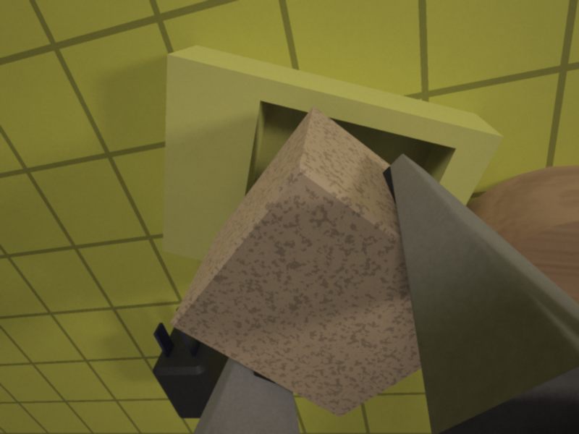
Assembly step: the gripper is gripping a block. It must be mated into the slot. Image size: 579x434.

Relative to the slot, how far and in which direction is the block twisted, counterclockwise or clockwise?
It's twisted 24° clockwise.
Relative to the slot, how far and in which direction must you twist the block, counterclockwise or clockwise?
Twist it 24° counterclockwise.
